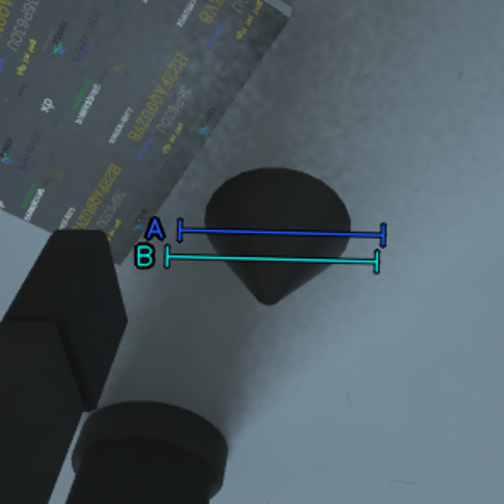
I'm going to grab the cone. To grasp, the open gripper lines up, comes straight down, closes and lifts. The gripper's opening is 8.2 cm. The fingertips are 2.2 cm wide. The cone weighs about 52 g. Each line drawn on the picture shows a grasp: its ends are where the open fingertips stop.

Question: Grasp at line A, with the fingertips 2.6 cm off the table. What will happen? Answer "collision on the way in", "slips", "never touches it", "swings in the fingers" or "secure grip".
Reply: slips
